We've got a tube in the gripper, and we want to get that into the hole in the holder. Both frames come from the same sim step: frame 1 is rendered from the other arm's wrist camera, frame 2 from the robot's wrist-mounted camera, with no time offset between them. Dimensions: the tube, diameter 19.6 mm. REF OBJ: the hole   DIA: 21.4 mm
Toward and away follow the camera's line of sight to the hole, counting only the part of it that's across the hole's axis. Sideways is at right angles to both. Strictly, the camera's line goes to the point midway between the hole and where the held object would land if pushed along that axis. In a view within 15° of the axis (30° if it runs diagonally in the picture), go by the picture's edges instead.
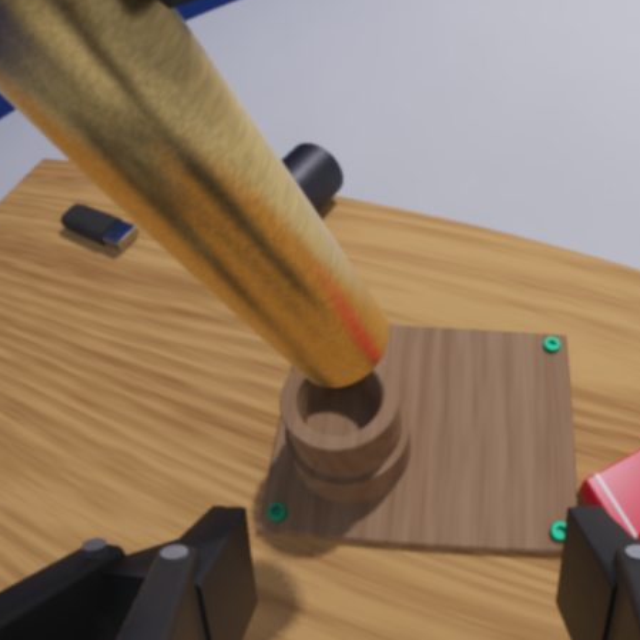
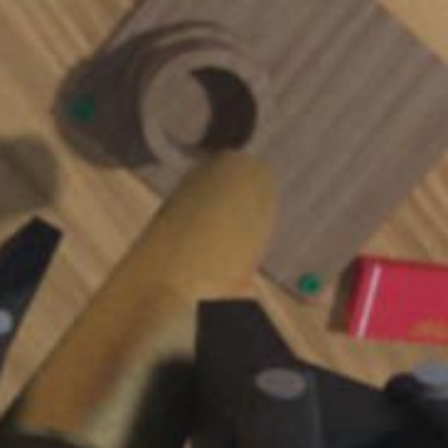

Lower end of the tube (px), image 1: x=340, y=340
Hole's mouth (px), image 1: x=338, y=396
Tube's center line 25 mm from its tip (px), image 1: x=279, y=270
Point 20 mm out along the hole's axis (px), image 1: x=325, y=346
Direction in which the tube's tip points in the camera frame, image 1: [0.29, 0.36, 0.89]
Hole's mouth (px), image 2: x=208, y=115
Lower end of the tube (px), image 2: x=228, y=199
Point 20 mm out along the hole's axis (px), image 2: x=219, y=140
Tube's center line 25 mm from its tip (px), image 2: x=202, y=246
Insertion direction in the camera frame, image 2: [0.00, -0.23, 0.97]
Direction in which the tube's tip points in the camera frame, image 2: [0.30, -0.22, 0.93]
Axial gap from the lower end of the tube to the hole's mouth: 31 mm
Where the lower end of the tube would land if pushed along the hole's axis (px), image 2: x=209, y=152
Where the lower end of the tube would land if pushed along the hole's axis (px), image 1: x=358, y=420

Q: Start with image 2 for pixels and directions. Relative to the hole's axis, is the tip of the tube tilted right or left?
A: Right

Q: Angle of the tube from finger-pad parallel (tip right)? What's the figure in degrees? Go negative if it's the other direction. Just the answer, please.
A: 18

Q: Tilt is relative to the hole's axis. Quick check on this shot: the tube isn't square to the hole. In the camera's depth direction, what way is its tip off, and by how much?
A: Away from the camera, 8°

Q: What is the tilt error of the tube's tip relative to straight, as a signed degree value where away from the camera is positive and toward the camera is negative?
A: +8°

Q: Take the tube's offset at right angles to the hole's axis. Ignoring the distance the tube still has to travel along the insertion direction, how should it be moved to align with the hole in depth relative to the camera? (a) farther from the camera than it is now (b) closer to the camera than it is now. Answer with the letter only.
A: b

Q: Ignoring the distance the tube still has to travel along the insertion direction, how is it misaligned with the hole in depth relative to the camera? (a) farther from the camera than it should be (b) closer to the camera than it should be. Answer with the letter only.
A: a
